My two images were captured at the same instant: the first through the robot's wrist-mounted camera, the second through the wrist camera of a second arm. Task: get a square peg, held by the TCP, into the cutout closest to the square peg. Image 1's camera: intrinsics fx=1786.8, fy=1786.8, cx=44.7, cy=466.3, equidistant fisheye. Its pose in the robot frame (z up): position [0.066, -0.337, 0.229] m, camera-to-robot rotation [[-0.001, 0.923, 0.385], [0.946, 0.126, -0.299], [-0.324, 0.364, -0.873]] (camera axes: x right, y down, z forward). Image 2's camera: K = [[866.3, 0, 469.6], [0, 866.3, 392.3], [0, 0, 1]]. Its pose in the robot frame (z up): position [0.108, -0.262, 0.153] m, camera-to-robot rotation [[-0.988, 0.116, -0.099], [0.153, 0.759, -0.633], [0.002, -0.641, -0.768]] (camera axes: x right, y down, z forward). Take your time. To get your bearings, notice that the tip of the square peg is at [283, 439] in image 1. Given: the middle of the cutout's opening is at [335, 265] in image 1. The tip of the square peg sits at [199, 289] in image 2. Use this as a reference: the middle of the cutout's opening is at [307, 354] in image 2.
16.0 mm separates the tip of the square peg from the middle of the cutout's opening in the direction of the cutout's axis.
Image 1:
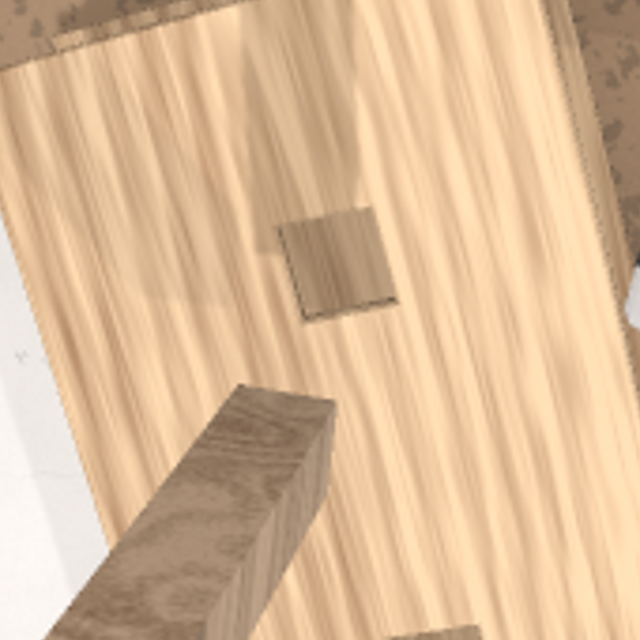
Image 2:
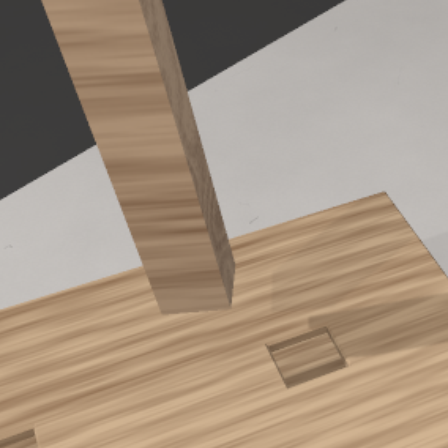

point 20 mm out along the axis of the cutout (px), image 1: [300, 316]
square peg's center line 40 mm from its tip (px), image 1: [177, 604]
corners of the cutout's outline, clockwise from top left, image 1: [275, 229], [369, 207], [395, 301], [302, 321]
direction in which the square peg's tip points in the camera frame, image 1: [0.34, -0.37, 0.86]
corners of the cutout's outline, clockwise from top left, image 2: [267, 344], [325, 324], [348, 364], [288, 386]
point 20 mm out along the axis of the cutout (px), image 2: [289, 269]
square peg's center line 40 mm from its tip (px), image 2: [122, 53]
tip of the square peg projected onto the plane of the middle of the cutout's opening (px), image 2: [221, 355]
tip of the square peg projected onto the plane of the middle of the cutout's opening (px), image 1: [311, 390]

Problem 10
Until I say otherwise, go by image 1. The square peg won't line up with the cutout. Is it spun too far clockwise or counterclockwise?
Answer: It's spun 21° too far clockwise.

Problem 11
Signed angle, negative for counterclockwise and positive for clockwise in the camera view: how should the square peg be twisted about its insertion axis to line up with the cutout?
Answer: -21°

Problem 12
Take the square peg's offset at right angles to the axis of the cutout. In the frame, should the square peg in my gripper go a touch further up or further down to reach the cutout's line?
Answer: up

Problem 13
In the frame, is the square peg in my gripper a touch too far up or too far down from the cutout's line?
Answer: down

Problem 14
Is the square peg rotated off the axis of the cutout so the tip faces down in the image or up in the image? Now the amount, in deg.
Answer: 0 degrees

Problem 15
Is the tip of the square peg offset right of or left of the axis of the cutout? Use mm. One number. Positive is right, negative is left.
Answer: -1.9

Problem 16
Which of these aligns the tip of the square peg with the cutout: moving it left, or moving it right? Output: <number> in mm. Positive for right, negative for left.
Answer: 1.9
